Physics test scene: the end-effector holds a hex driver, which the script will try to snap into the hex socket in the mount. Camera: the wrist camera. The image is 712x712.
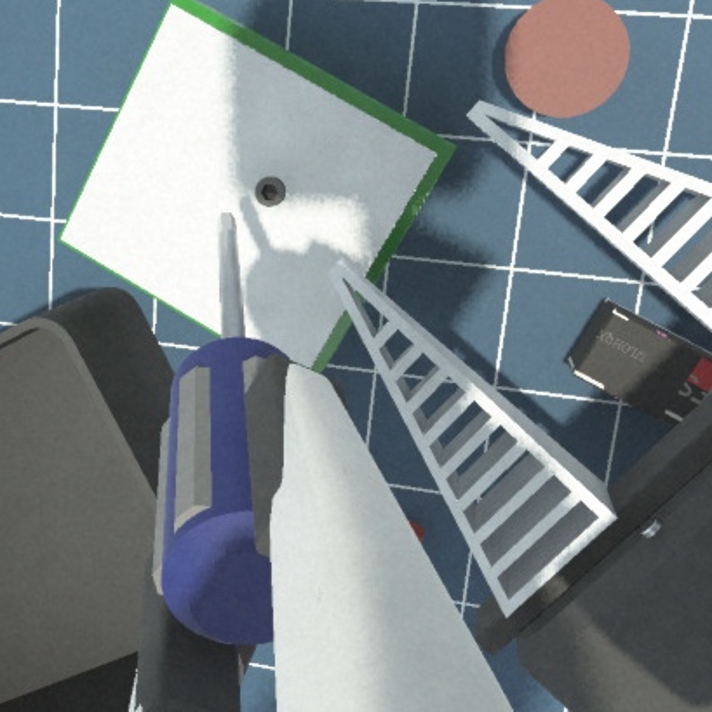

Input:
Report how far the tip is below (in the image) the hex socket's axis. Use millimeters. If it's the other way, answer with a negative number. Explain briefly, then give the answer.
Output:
Tip at (226, 219), hex socket at (269, 192)
Gap along the axis ≈ 38.2 mm
Pushed straight in, it lands at (264, 205)
Its miss has a component of 13.9 px down in the image
Scale that way ≈ 4.2 px/mm
Offset = 13.9 / 4.2 = 3.3 mm
So: 3.3

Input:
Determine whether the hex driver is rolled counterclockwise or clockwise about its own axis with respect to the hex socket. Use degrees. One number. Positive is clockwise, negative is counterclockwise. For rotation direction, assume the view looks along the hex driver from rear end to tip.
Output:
0

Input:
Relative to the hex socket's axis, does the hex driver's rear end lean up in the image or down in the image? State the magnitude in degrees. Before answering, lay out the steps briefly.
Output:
Tip at (226, 219)
50 mm back along its center line: (233, 333)
If it were straight, that would be at (148, 248)
The difference has a component of 85.5 px down in the image
At about 6.27 px/mm, that's 85.5 / 6.27 = 13.6 mm
Its rear end leans asin(13.6 / 50) = 16° that way, so its tip points up in the image
So: down, 16 degrees

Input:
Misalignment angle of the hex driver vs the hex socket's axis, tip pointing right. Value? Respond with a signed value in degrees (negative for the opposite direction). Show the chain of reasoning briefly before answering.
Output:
Tip at (226, 219)
50 mm back along its center line: (233, 333)
If it were straight, that would be at (148, 248)
The difference has a component of 77.8 px right
At about 6.1 px/mm, that's 77.8 / 6.1 = 12.8 mm
Its rear end leans asin(12.8 / 50) = 15° that way, so its tip points left
So: -15

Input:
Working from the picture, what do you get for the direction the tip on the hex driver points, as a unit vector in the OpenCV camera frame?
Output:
[-0.04, -0.49, 0.87]

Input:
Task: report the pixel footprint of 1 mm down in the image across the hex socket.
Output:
4.2

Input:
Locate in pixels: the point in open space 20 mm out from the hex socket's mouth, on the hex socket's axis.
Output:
(250, 197)

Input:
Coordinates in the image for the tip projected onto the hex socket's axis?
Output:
(231, 203)
